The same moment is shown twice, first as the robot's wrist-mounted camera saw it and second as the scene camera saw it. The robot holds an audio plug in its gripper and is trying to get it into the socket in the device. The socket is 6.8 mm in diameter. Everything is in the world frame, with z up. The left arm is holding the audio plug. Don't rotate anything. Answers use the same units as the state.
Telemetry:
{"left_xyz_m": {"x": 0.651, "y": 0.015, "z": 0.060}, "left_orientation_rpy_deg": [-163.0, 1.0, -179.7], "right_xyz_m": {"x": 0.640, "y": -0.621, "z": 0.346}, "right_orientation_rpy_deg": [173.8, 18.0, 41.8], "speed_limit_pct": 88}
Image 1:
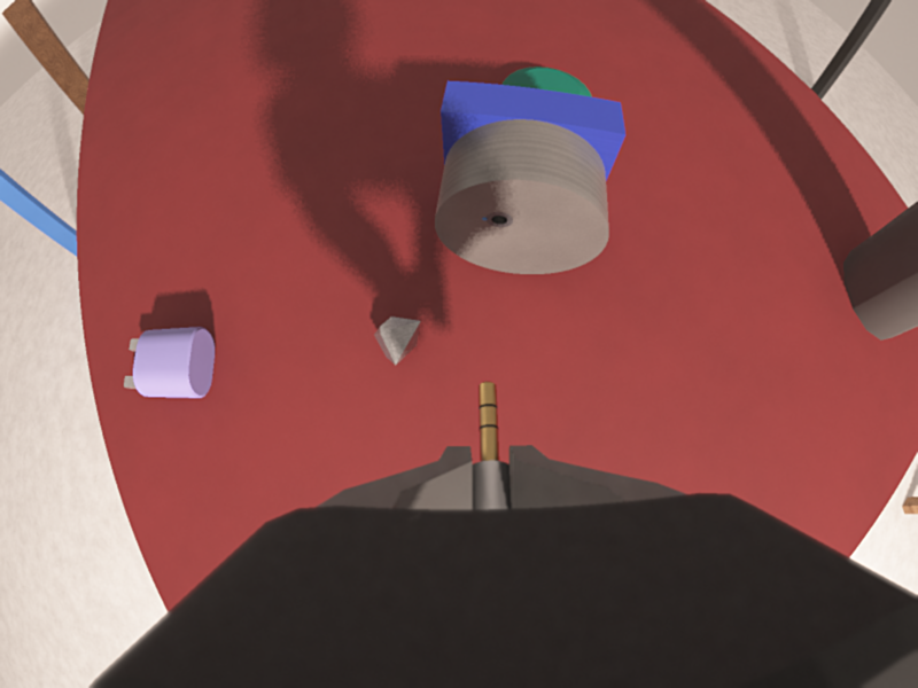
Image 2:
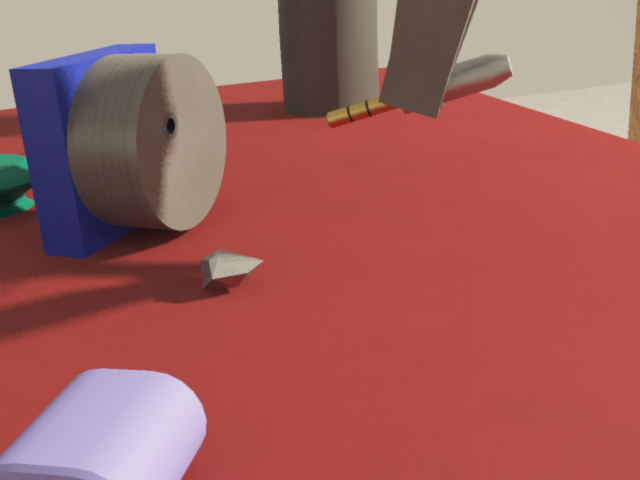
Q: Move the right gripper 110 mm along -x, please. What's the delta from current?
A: {"x": -0.110, "y": 0.000, "z": 0.000}
